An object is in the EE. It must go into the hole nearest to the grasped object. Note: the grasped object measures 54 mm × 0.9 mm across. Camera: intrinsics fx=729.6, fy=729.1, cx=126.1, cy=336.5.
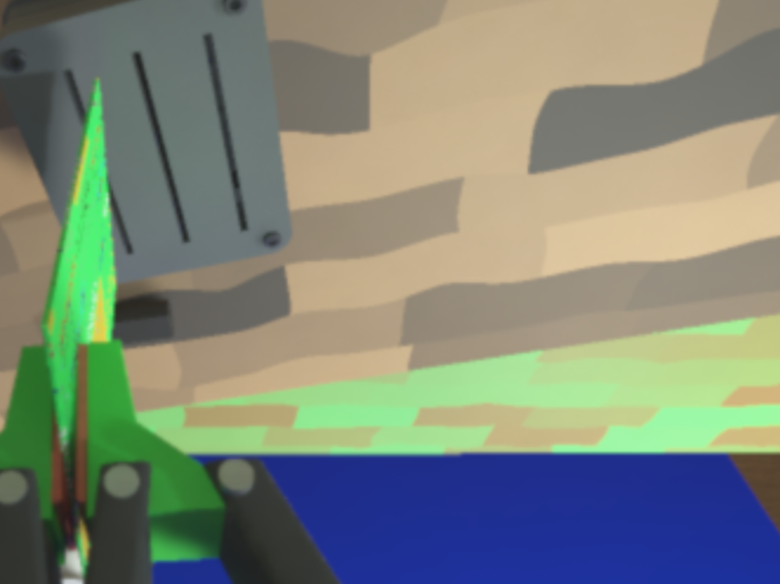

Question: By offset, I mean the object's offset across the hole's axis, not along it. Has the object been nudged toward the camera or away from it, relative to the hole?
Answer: Toward it
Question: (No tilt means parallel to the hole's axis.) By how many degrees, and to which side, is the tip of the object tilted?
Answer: 2.7° to the right
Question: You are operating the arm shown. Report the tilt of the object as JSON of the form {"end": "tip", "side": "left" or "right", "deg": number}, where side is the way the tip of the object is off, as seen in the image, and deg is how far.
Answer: {"end": "tip", "side": "right", "deg": 2.7}
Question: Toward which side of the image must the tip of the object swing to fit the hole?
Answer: Left
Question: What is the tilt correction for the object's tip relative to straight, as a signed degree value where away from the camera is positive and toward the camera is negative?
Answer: -8.4°
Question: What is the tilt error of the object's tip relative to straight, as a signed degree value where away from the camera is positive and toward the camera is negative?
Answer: +8.4°
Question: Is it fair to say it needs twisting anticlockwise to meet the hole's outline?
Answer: Yes
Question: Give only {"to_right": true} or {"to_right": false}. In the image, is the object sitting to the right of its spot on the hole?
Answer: {"to_right": true}
